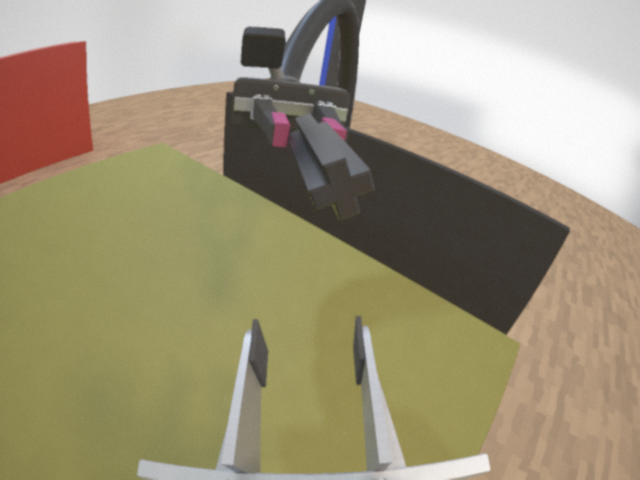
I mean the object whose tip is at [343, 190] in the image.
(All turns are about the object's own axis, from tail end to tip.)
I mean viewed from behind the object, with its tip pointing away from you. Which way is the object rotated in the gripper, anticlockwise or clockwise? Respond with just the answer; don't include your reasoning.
clockwise
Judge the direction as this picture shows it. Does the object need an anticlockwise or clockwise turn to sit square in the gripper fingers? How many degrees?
25 degrees clockwise
